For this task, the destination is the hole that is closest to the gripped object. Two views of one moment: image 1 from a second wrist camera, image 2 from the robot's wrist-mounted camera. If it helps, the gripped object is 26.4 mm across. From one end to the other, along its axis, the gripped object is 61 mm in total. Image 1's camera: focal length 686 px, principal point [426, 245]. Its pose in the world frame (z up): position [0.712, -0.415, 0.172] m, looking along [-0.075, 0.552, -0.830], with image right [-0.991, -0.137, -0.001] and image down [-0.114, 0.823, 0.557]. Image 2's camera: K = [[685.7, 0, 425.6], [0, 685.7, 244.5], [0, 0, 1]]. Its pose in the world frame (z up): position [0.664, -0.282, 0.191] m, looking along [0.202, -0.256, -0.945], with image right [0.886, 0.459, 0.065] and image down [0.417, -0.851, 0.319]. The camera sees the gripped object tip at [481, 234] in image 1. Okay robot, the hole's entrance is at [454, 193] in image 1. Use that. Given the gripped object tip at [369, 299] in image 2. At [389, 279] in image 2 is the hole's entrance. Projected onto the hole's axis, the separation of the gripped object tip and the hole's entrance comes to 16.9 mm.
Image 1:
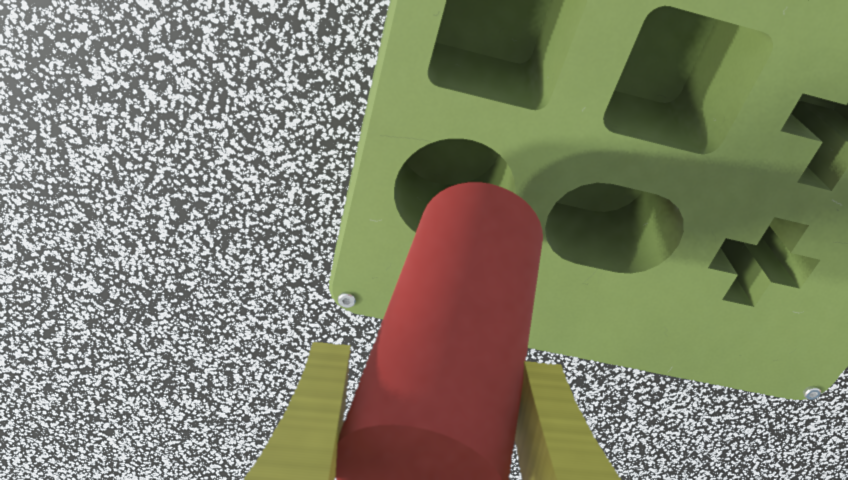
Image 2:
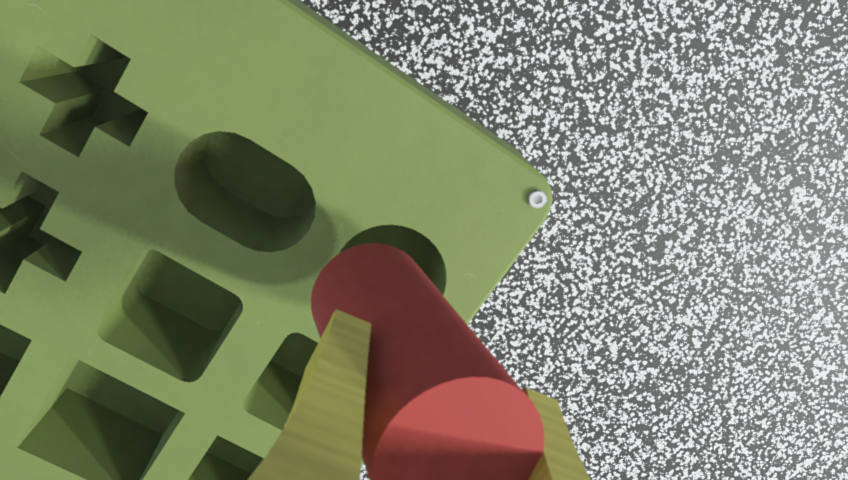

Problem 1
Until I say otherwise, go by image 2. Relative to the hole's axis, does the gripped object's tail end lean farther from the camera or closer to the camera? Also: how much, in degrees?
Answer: 0°

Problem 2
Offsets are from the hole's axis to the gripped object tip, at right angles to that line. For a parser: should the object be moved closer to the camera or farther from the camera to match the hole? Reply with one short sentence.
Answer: It should be moved farther from the camera.

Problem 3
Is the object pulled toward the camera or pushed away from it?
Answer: pulled

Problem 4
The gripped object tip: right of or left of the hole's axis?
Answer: left

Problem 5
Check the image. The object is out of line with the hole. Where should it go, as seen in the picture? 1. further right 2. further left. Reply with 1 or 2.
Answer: 1
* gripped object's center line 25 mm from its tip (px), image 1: [460, 313]
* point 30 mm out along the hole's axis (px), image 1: [459, 268]
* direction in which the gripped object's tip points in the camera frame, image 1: [0.22, -0.61, 0.77]
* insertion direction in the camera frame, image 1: [0.00, -0.56, 0.83]
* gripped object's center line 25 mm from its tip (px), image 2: [397, 348]
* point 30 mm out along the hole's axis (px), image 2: [391, 332]
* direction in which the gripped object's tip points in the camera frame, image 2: [-0.29, -0.31, 0.91]
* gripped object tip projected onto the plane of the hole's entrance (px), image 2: [370, 272]
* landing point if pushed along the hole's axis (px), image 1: [476, 195]

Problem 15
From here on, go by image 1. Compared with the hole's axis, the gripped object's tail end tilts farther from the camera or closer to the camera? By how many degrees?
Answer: 3° farther

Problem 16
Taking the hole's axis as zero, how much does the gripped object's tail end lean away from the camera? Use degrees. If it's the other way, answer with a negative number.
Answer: 3
